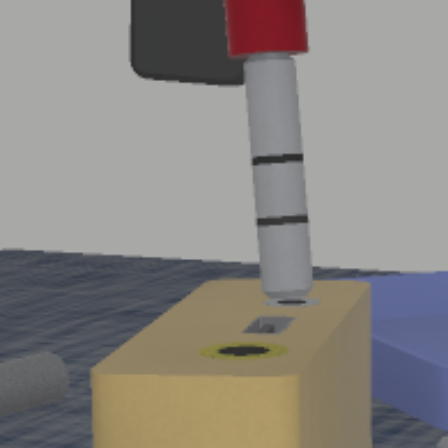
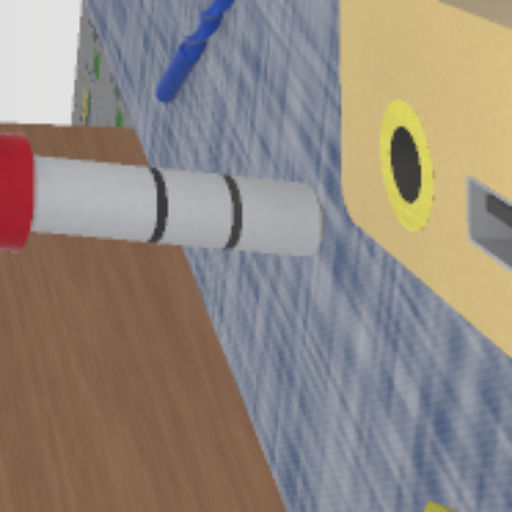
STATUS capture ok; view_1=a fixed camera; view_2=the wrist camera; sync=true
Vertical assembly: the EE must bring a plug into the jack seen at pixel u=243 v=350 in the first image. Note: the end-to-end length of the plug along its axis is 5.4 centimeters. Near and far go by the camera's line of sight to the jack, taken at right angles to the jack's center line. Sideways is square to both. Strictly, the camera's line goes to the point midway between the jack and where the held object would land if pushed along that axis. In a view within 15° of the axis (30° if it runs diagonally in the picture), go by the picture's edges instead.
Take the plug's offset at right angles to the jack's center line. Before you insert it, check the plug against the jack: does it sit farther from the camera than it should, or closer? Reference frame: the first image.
Closer
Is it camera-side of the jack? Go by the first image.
Yes.
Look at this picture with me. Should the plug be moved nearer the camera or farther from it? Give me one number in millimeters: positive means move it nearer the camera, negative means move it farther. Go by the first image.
-5 mm
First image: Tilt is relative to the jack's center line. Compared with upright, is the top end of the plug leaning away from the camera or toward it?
away
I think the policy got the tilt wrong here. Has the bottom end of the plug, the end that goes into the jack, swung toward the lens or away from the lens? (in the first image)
toward
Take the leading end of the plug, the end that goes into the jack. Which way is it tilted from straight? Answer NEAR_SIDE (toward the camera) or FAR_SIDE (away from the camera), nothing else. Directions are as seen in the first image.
NEAR_SIDE
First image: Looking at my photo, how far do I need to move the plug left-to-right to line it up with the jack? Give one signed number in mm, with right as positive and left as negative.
-6 mm
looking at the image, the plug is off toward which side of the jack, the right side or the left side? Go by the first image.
the right side
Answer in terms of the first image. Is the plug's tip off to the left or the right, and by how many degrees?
The right, 4°
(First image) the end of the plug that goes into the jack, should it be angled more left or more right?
left
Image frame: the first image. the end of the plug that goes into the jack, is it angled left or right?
right
